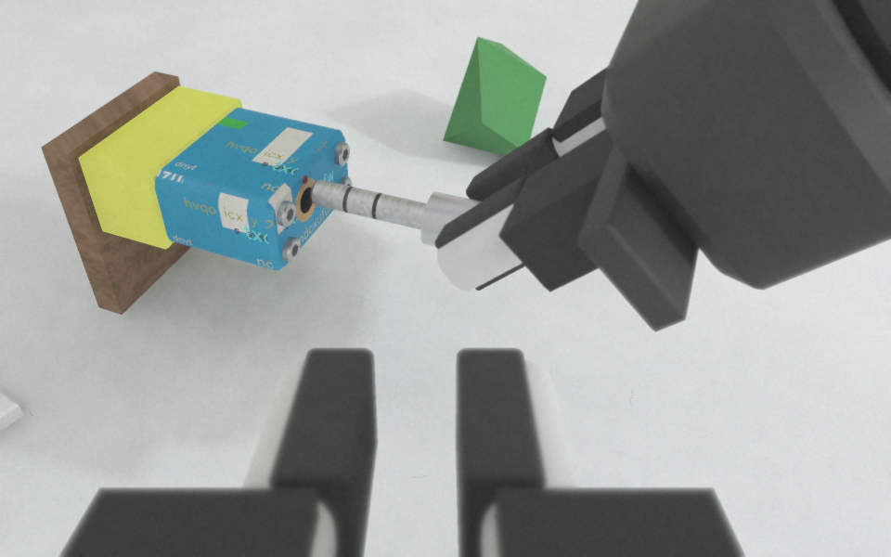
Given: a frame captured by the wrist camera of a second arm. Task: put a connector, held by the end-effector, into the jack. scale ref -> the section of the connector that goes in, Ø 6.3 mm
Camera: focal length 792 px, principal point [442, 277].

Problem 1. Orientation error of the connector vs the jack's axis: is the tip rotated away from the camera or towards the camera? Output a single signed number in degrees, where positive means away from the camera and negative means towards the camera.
-1
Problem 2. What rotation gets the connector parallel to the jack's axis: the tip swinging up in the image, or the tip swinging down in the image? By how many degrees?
Up, 1 deg
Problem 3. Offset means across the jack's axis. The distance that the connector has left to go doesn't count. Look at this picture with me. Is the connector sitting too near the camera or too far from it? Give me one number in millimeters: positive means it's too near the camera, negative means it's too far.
+2.4 mm
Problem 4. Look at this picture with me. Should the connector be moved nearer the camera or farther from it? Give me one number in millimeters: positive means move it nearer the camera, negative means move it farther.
-2.4 mm
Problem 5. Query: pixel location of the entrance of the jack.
[306, 200]
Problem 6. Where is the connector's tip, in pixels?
[314, 191]
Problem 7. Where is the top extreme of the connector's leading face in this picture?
[316, 182]
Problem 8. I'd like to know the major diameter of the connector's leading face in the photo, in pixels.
18 px
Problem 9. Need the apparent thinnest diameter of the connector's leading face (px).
8 px
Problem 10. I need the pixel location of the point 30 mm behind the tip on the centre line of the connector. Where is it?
[430, 218]
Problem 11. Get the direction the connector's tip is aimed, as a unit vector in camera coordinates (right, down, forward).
[-0.94, -0.23, 0.25]
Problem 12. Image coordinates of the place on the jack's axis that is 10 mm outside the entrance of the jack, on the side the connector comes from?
[343, 209]
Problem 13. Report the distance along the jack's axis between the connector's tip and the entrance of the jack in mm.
2.7 mm
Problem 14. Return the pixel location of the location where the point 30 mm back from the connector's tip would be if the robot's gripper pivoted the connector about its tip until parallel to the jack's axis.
[429, 220]
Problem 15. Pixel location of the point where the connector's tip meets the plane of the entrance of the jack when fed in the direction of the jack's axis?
[304, 189]
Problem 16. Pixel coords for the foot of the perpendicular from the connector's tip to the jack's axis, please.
[316, 202]
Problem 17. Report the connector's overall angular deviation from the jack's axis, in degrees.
2 deg
